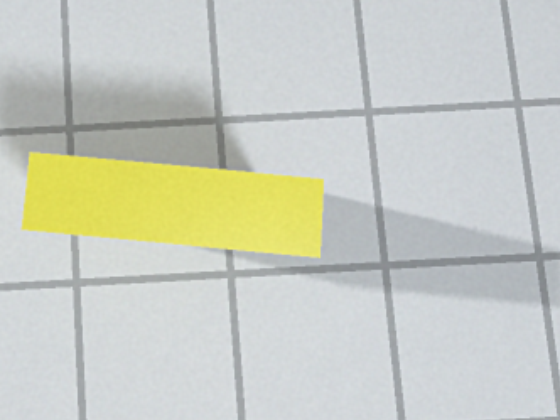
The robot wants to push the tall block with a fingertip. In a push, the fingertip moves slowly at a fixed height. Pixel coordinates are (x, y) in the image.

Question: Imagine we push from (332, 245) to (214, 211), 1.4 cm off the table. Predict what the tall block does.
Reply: It slides along with almost no turn.

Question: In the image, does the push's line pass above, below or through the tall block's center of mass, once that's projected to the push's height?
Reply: Through it

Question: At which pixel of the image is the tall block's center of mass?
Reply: (163, 198)

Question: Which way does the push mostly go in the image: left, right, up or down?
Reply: left
